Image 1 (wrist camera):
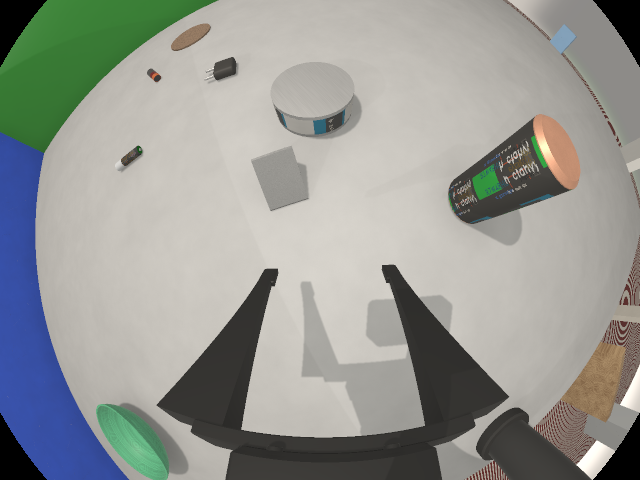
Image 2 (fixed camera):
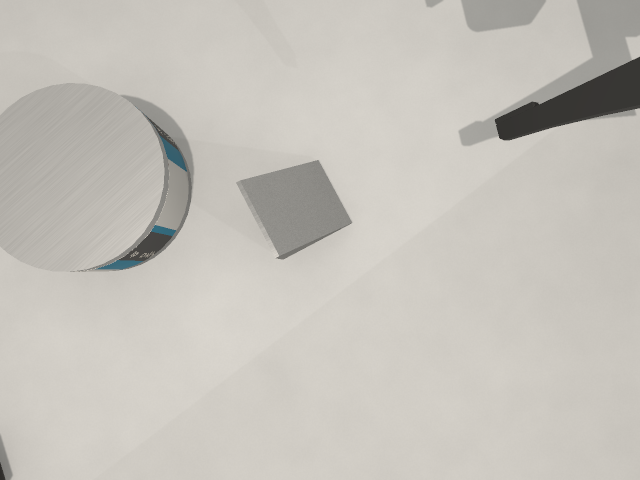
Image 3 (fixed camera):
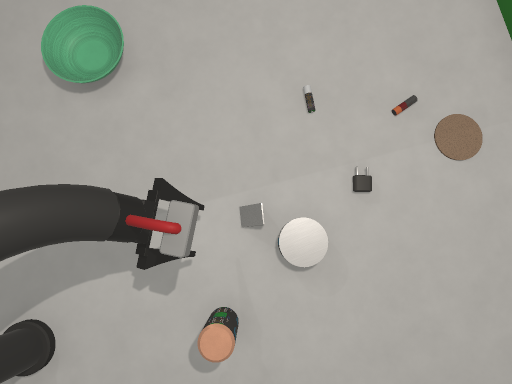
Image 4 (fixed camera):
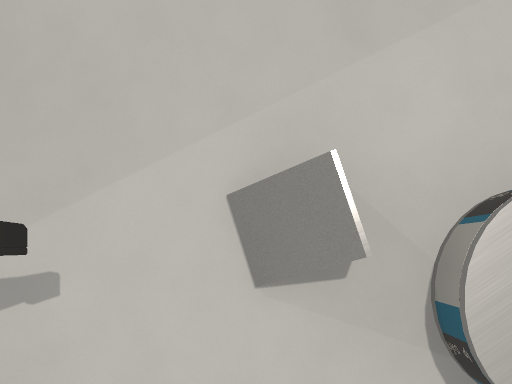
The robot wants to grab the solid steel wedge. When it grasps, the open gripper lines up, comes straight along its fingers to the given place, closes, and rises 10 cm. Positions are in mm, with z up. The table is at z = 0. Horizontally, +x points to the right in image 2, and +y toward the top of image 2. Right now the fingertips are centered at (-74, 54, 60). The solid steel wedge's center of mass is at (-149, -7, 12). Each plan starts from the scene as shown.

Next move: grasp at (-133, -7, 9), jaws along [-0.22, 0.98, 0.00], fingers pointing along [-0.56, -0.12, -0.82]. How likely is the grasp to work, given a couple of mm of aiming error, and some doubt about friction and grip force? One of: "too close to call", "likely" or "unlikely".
unlikely

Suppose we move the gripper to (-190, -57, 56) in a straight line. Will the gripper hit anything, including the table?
No.
